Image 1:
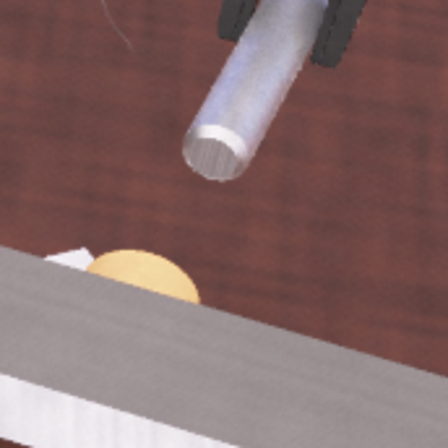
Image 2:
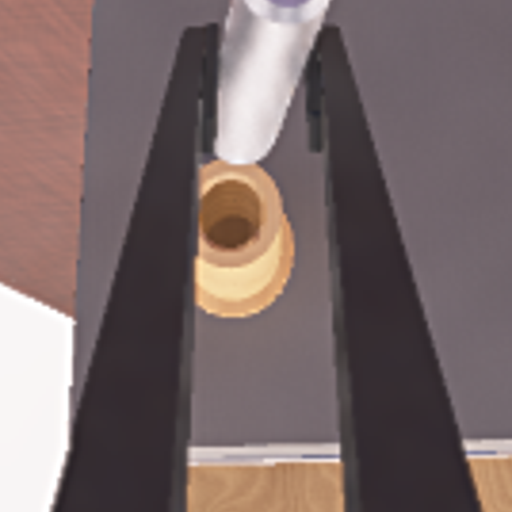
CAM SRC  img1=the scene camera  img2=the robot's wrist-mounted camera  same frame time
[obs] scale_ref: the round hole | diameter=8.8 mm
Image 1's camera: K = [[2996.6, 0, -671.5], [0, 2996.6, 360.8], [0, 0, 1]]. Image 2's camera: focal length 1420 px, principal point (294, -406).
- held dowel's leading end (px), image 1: (212, 157)
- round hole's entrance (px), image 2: (230, 212)
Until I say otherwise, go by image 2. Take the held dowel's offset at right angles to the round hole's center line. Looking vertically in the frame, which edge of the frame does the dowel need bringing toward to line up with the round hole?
The bottom edge
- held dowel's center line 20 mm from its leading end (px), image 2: (254, 84)
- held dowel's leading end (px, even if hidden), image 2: (240, 129)
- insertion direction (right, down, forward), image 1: [-0.42, 0.63, -0.65]
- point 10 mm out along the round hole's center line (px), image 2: (228, 195)
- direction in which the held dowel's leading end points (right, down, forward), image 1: [-0.50, 0.62, -0.61]
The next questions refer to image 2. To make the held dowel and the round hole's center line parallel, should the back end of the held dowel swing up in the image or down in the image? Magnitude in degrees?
1° up
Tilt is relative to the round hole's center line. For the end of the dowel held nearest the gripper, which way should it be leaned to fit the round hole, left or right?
left
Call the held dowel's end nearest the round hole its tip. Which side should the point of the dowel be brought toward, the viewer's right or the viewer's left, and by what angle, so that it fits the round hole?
The viewer's right, 5°
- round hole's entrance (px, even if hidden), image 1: (138, 298)
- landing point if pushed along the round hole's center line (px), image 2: (244, 191)
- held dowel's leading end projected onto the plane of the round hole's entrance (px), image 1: (150, 318)
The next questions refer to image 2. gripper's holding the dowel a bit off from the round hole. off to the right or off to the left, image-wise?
to the right
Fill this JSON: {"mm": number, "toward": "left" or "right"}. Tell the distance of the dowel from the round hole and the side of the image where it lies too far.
{"mm": 1.8, "toward": "right"}
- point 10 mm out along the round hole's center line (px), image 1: (159, 246)
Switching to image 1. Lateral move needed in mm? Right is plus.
-2.1 mm
